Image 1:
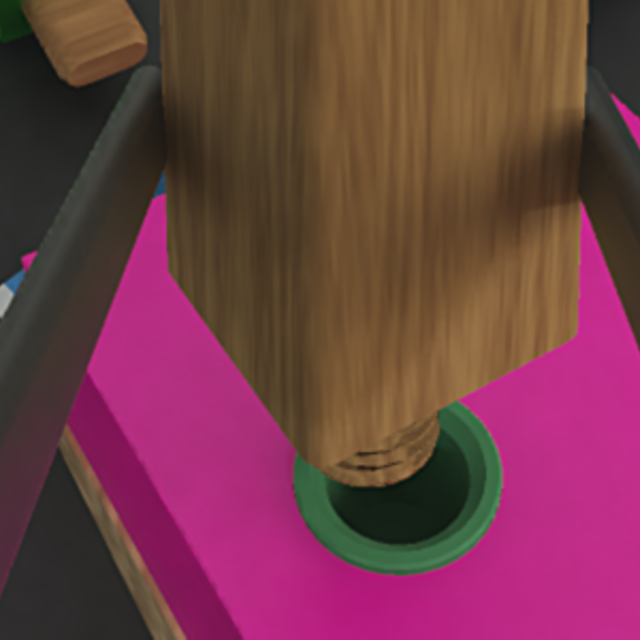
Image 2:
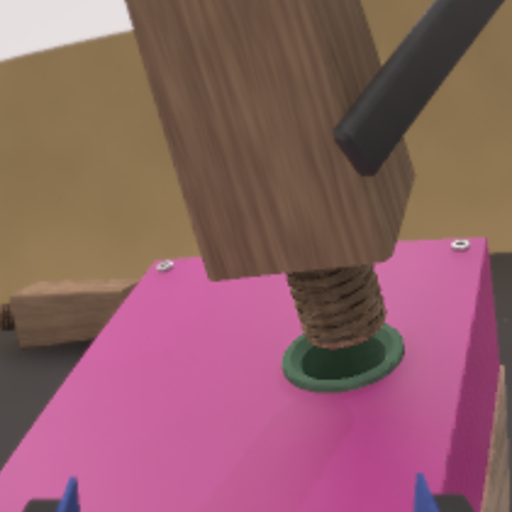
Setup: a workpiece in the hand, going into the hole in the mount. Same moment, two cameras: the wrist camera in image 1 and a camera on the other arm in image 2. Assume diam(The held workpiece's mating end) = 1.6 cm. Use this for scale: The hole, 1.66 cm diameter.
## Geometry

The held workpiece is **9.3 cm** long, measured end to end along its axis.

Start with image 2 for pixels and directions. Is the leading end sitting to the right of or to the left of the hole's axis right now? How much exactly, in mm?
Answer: 1.7 mm right
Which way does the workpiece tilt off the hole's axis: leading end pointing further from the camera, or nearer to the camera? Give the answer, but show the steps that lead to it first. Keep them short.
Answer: If it were straight, the workpiece would be seen about 60° from end-on
It's seen about 57° from end-on
Its tail end leans 60 - 57 = 3° nearer to the camera, so its leading end points further from the camera
So: Further
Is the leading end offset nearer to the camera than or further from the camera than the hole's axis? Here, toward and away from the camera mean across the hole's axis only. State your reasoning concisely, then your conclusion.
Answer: Image 2: leading end at [345, 324], hole at [341, 349]
Image 1: leading end at [367, 430], hole at [397, 469]
Let g be the gap along the axis, d the offset away from image 2's camera, and s the offset to the right in image 2
s ≈ 1.7 mm
In image 2 it looks 4.4 mm out along the axis: 0.85 g + 0.52 d = 4.4
In image 1 it looks 4.0 mm out along the axis: 0.52 g - 0.51 d - 0.68 s = 4.0
Solving: g = 7.0 mm, d = -3.0 mm
So: Nearer
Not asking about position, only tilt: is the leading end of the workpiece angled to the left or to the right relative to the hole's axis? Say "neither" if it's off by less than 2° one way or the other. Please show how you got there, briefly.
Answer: Leading end at [345, 324]
50 mm back along its center line: [268, 69]
If it were straight, that would be at [289, 59]
The difference has a component of 21.9 px to the left
At about 6.41 px/mm, that's 21.9 / 6.41 = 3.4 mm
Its tail end leans asin(3.4 / 50) = 4° that way, so its leading end points to the right
So: Right
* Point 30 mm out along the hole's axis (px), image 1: [402, 306]
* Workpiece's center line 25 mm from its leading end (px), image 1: [367, 271]
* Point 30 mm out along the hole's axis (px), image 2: [310, 206]
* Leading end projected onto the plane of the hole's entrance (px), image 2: [352, 356]
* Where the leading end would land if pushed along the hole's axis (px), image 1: [367, 464]
